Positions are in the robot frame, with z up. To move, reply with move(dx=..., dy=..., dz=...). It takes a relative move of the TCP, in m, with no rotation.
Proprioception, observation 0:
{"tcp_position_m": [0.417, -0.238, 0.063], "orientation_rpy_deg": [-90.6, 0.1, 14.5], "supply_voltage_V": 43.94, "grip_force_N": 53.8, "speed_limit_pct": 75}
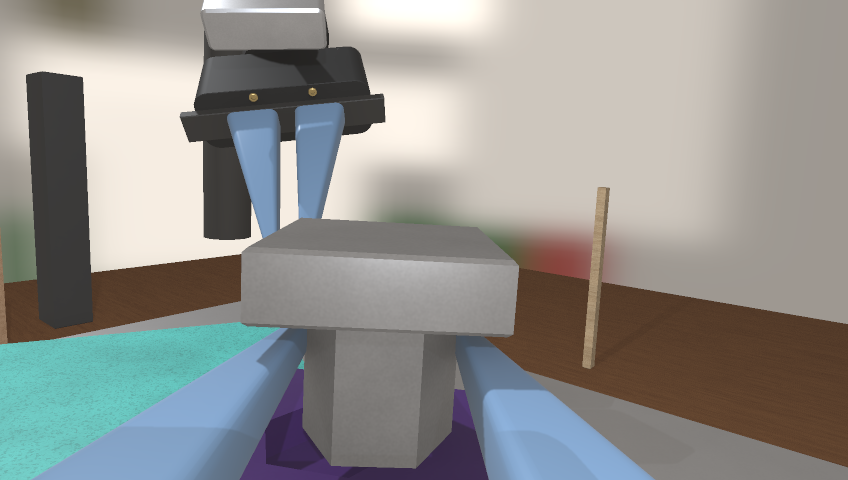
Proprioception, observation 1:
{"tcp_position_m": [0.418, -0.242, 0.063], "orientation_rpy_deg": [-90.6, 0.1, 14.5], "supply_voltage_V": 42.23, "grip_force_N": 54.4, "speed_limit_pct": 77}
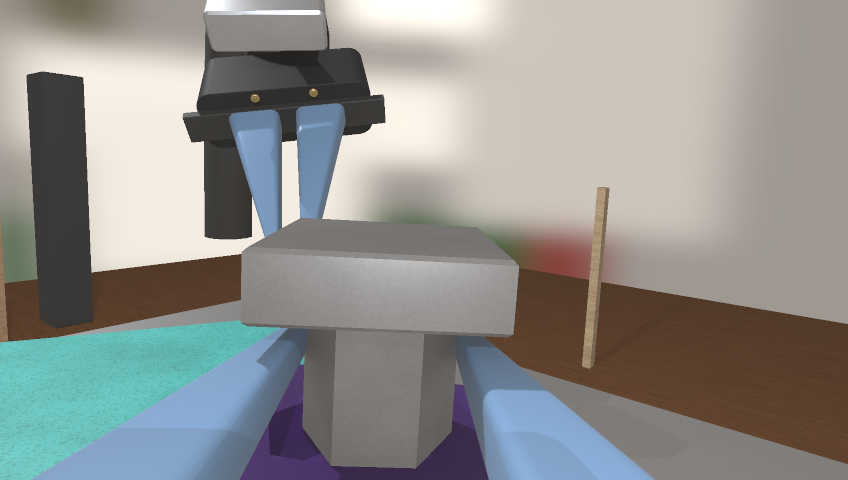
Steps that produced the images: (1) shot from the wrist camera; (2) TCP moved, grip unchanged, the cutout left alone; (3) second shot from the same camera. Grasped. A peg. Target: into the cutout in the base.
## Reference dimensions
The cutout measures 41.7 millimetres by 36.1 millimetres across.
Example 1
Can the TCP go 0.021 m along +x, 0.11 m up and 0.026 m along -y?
move(dx=0.021, dy=-0.026, dz=0.110)
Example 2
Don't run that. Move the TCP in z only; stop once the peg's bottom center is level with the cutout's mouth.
move(dx=0.000, dy=0.000, dz=0.000)
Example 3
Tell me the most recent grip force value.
54.4 N
